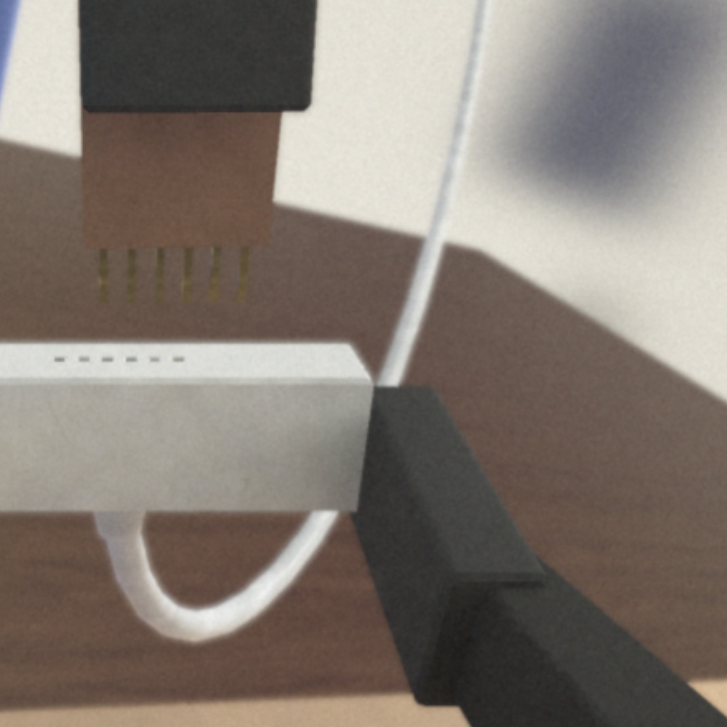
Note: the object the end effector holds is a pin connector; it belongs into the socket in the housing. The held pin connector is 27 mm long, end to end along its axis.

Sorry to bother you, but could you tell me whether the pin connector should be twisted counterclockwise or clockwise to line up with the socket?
Clockwise

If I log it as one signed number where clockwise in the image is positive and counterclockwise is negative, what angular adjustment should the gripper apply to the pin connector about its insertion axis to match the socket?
2°

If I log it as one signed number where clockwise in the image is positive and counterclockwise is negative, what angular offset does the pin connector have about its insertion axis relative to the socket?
-2°

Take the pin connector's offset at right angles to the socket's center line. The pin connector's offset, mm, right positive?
5.2 mm

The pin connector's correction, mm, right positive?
-5.2 mm

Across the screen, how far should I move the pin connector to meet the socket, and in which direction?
5.2 mm to the left

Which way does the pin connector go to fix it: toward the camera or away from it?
Away from the camera, 8.9 mm.

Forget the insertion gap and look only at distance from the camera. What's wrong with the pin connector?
Too close to the camera.

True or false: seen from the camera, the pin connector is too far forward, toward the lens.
True

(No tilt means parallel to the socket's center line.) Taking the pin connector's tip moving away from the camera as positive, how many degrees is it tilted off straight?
8°

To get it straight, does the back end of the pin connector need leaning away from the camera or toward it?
Away from the camera

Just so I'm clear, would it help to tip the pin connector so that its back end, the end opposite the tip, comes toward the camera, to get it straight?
No
